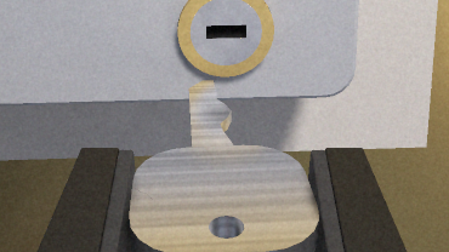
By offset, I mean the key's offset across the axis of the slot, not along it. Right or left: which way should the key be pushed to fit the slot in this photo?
It should be pushed to the right.
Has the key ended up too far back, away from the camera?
Yes
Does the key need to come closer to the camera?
Yes.
